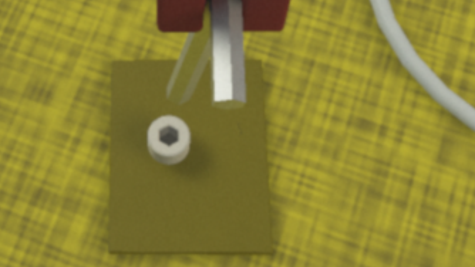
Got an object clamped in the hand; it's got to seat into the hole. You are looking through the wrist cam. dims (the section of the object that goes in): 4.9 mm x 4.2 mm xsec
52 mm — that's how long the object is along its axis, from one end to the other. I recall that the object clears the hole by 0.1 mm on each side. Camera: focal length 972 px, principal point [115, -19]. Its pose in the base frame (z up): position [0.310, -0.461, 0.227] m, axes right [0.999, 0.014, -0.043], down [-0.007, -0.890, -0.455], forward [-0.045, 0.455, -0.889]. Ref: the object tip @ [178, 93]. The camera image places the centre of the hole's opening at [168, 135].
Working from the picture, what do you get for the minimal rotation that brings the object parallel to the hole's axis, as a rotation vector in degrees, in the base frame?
[-3, -7, 0]
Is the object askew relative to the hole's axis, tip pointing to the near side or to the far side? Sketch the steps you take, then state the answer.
Tip at [178, 93]
30 mm back along its center line: [202, 37]
If it were straight, that would be at [180, 29]
The difference has a component of 6.9 px to the near side
At about 5.6 px/mm, that's 6.9 / 5.6 = 1.2 mm
Its back end leans asin(1.2 / 30) = 2° that way, so its tip points to the far side
Answer: Far side
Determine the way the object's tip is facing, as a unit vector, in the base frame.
[-0.12, 0.05, -0.99]
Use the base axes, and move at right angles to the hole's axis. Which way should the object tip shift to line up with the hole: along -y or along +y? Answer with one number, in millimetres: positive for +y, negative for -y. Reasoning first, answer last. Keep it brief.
Move right ≈ -1.7 mm, along [1.00, -0.04, 0.00]
Move to the far side ≈ 5.6 mm, along [0.04, 1.00, 0.00]
y: -1.7 × -0.04 + 5.6 × 1.0 = 5.7 mm
Answer: 5.7
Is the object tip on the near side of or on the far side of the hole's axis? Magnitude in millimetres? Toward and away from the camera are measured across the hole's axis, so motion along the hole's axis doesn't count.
5.6 mm to the near side
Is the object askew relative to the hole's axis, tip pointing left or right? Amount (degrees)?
7 deg left
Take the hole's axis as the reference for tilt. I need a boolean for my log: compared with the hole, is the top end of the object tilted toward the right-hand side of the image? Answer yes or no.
yes
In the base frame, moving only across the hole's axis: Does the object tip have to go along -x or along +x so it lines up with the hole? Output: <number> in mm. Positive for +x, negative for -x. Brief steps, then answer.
Move right ≈ -1.7 mm, along [1.00, -0.04, 0.00]
Move to the far side ≈ 5.6 mm, along [0.04, 1.00, 0.00]
x: -1.7 × 1.0 + 5.6 × 0.04 = -1.5 mm
Answer: -1.5
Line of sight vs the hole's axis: 18 deg
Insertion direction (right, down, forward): [0.04, 0.45, 0.89]
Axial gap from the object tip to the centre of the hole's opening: 42.8 mm
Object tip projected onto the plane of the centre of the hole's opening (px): [175, 159]
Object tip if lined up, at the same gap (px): [170, 65]
